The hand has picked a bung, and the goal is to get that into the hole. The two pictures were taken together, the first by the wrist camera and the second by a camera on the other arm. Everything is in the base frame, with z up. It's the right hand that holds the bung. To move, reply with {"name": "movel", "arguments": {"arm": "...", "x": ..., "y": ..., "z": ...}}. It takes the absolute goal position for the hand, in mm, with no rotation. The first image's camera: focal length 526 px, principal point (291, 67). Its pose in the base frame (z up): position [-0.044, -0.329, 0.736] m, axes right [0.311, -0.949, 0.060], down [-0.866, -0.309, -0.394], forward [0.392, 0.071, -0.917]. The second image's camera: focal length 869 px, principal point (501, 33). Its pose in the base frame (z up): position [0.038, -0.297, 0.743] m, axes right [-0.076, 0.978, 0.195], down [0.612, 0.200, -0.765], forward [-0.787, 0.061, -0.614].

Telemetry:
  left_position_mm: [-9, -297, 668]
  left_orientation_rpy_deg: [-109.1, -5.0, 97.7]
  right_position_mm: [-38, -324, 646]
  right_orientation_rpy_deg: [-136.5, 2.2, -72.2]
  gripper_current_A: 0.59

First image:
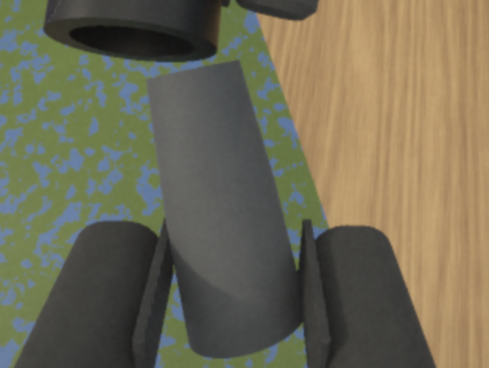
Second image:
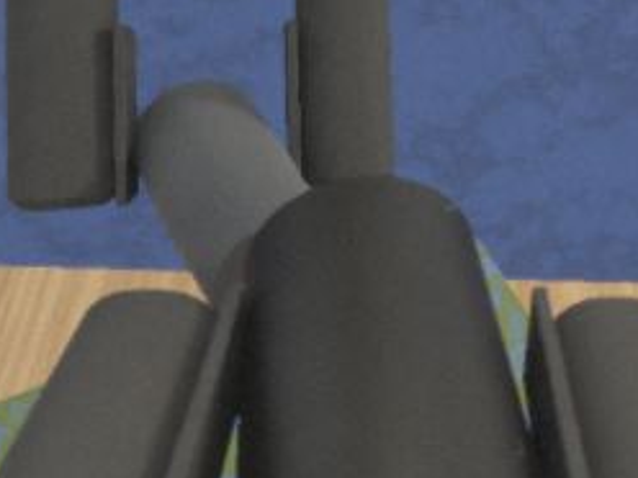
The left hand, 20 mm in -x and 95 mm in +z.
{"name": "movel", "arguments": {"arm": "left", "x": -29, "y": -297, "z": 763}}

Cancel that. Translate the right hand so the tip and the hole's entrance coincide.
{"name": "movel", "arguments": {"arm": "right", "x": -39, "y": -315, "z": 650}}

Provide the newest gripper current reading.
0.59 A
